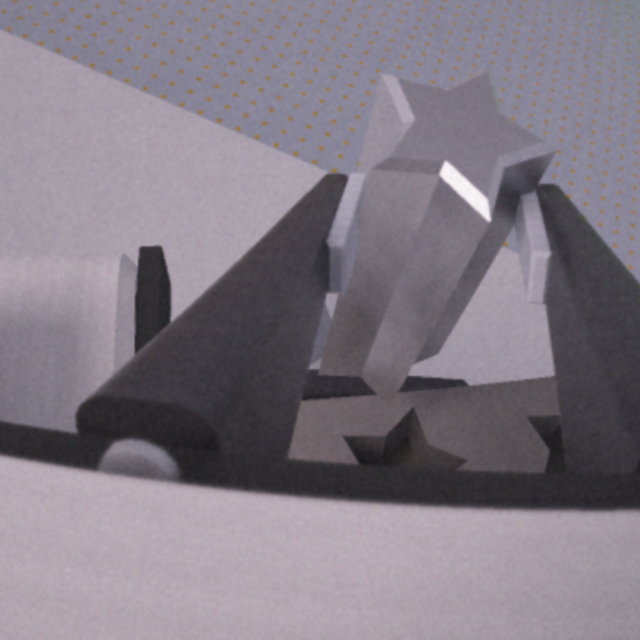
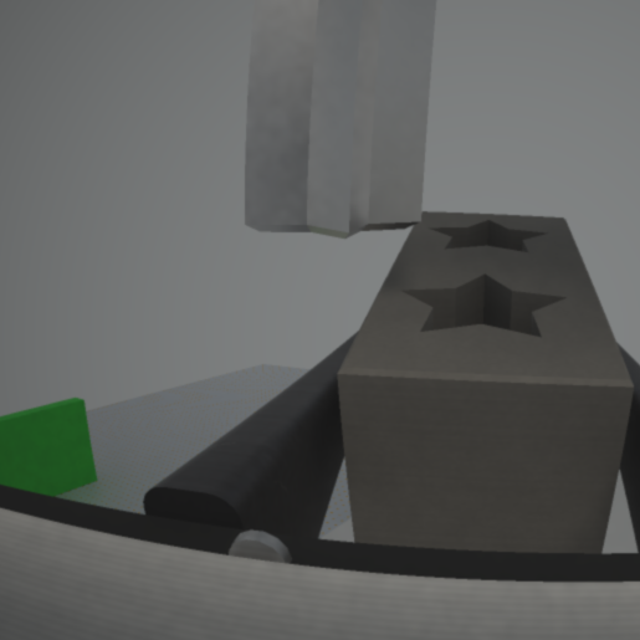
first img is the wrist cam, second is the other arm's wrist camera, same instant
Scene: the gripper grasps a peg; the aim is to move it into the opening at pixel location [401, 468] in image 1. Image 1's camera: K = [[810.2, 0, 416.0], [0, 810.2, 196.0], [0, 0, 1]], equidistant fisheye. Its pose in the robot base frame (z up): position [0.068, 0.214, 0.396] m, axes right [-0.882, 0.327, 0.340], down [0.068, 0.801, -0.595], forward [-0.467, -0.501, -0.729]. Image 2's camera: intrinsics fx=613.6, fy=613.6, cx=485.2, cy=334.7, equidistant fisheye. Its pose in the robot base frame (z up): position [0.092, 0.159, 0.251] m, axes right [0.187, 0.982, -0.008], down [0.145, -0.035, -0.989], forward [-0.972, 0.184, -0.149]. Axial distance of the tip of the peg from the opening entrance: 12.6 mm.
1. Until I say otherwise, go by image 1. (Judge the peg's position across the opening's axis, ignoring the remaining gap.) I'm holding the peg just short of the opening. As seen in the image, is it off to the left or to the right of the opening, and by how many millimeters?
To the left, 9.2 mm
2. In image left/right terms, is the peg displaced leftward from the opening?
Yes
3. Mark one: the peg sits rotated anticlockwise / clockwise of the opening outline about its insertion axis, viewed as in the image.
clockwise
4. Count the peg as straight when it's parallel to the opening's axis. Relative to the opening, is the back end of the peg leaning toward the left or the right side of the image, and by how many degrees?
Toward the right side, 6.8 degrees
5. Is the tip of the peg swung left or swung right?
It's swung left.
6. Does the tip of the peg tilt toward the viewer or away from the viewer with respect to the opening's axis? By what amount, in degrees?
0.3 deg away
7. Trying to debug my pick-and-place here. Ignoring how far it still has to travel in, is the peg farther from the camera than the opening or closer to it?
Farther
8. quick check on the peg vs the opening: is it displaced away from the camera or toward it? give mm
away from the camera, 21.1 mm
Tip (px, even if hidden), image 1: (373, 348)
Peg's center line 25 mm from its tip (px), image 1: (394, 296)
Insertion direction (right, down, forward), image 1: [-0.08, 0.56, 0.83]
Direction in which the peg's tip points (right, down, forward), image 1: [-0.19, 0.53, 0.82]
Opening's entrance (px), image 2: (483, 303)
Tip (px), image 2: (329, 226)
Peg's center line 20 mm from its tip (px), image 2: (335, 88)
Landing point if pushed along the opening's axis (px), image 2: (333, 306)
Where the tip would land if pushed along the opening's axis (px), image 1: (371, 370)
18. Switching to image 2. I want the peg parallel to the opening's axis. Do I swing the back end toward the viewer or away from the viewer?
Toward
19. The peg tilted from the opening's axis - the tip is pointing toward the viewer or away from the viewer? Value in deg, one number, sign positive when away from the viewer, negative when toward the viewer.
-6.2
